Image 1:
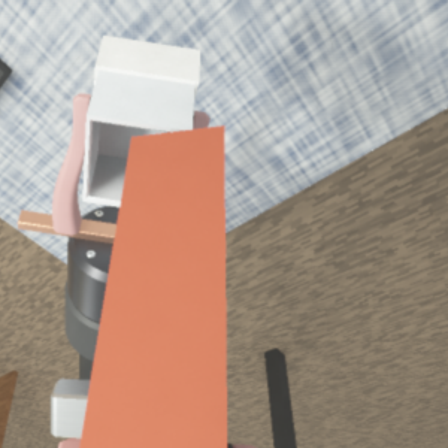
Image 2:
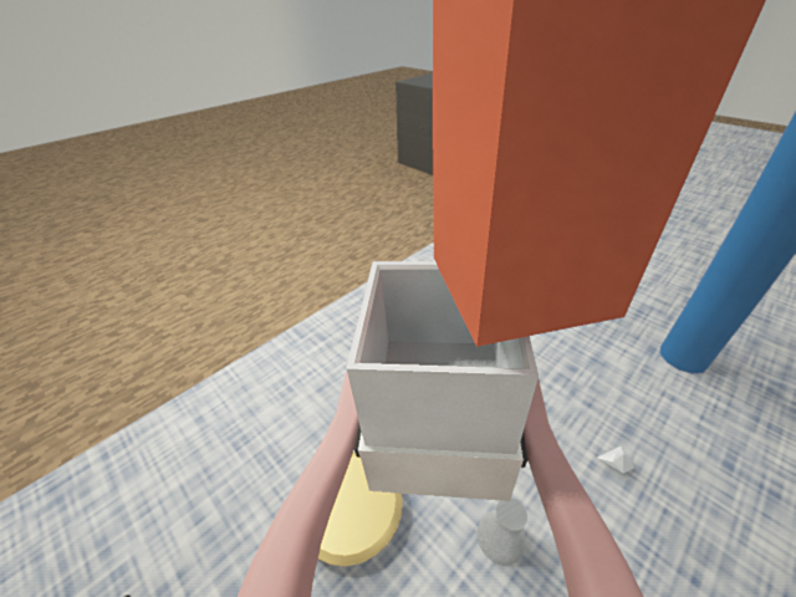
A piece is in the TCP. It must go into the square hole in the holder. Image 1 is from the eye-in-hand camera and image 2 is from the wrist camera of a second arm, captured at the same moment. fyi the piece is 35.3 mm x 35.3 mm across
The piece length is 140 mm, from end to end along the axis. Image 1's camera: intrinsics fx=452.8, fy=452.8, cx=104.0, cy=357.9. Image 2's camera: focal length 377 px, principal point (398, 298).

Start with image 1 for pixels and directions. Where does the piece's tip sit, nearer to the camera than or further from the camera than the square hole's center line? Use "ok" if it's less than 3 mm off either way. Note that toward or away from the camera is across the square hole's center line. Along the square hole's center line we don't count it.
Nearer
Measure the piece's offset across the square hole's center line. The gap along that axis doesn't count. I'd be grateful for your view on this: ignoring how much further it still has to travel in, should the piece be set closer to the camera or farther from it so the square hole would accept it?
farther
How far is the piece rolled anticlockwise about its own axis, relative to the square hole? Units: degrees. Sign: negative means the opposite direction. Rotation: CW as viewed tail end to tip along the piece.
17
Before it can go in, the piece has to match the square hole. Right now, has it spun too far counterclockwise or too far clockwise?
counterclockwise
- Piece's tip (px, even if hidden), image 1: (180, 169)
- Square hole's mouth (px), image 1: (132, 169)
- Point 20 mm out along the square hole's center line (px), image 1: (127, 200)
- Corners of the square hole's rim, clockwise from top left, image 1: (92, 122), (184, 136), (166, 209), (88, 197)
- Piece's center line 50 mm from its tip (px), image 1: (174, 257)
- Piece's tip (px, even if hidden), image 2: (517, 288)
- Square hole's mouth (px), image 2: (440, 307)
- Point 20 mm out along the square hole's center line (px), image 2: (441, 241)
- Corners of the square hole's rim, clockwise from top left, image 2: (379, 266), (504, 266), (525, 365), (358, 360)
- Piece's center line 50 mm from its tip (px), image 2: (557, 64)
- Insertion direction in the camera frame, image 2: [0.06, 0.76, 0.65]
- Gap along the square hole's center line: 2.6 mm
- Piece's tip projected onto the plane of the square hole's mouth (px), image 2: (515, 295)
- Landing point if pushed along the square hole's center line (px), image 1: (180, 165)
